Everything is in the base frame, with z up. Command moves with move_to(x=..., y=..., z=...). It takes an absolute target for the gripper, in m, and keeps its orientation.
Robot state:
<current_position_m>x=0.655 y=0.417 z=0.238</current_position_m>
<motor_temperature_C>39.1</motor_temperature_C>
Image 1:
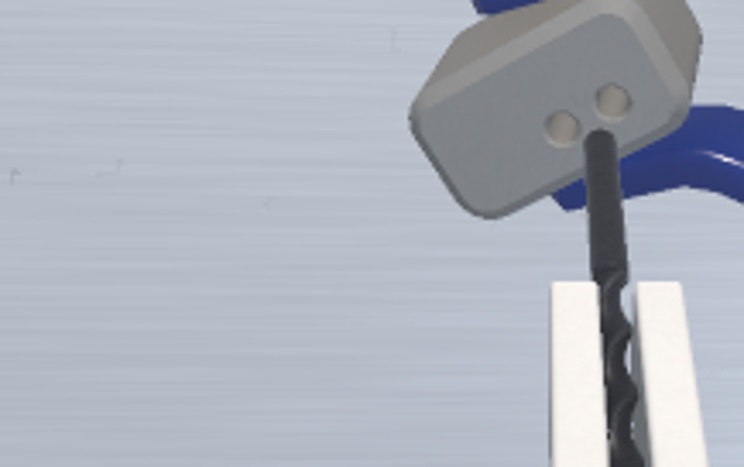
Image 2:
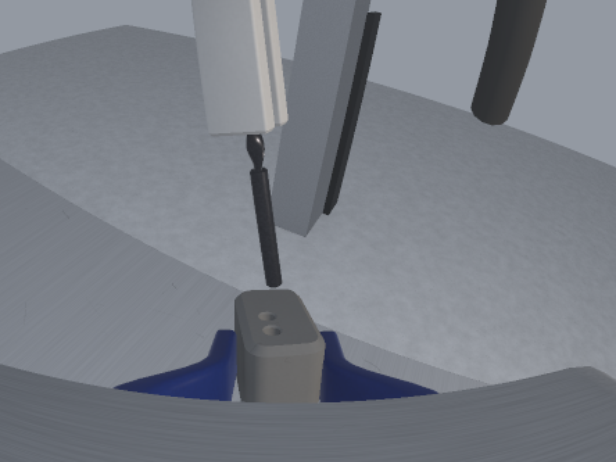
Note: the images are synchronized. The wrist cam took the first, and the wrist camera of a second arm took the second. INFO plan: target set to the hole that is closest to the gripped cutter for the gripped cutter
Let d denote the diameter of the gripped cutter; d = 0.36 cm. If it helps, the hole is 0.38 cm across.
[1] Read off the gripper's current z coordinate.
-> 0.238
